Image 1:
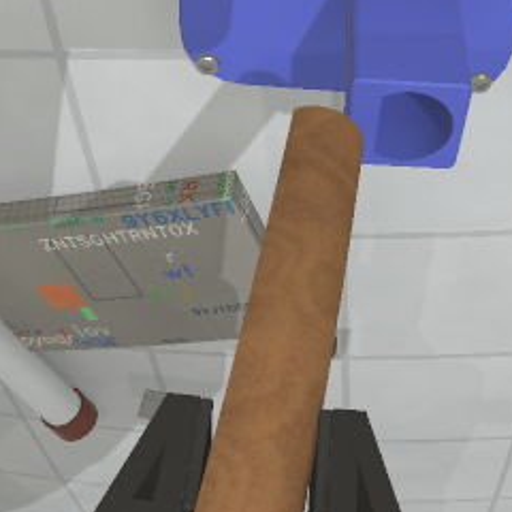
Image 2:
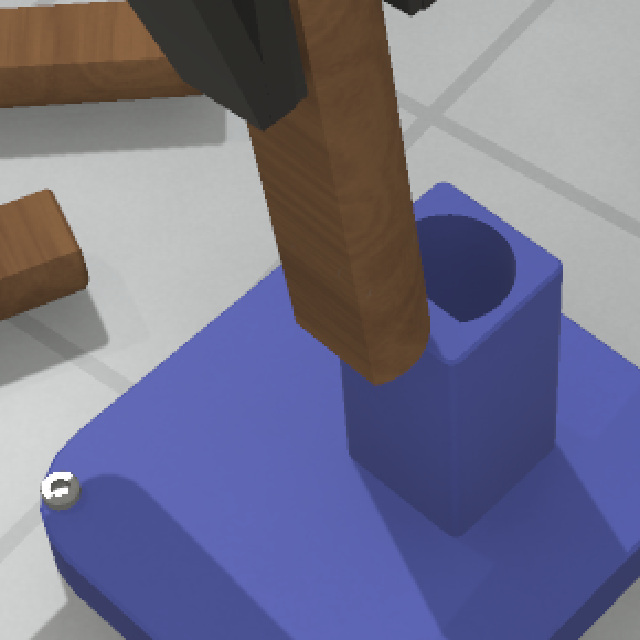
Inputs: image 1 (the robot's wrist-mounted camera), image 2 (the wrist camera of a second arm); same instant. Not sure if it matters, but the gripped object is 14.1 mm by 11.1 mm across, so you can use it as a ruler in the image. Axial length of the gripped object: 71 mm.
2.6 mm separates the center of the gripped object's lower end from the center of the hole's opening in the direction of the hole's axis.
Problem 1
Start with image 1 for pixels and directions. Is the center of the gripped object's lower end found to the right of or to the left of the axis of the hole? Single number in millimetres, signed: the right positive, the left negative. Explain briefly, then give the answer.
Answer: Tip at [318, 136], hole at [405, 127]
Gap along the axis ≈ 2.6 mm
Pushed straight in, it lands at [318, 124]
Its miss has a component of 86.9 px to the left
Scale that way ≈ 6.48 px/mm
Offset = 86.9 / 6.48 = 13.4 mm
Answer: -13.4

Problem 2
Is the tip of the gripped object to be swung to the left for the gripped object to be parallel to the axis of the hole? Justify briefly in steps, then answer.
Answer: Tip at [318, 136]
50 mm back along its center line: [256, 431]
If it were straight, that would be at [296, 435]
The difference has a component of 40.3 px to the left
At about 8.73 px/mm, that's 40.3 / 8.73 = 4.6 mm
Its rear end leans asin(4.6 / 50) = 5° that way, so its tip points to the right
Answer: Yes
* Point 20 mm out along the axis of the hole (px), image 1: [409, 227]
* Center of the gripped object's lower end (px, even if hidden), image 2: [363, 332]
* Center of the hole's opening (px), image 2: [447, 268]
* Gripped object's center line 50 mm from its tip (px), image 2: [300, 18]
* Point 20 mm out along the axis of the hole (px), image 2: [444, 145]
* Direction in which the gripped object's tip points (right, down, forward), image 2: [0.08, 0.58, 0.81]
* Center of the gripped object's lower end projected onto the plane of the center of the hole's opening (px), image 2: [364, 346]

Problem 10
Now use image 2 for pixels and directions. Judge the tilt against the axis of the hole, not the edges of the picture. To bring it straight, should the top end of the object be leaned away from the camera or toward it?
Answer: Lean it 4 degrees away from the camera.

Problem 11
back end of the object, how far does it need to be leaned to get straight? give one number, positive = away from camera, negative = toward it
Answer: +4°

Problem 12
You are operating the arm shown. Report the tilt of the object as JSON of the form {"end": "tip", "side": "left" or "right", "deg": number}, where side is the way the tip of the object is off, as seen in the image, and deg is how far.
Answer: {"end": "tip", "side": "right", "deg": 4}
